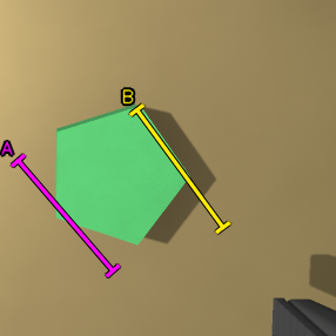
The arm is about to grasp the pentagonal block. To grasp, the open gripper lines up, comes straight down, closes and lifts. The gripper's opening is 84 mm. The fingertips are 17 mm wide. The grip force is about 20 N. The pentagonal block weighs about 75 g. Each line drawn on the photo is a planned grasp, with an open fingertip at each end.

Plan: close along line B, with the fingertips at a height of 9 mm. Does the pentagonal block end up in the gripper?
No.
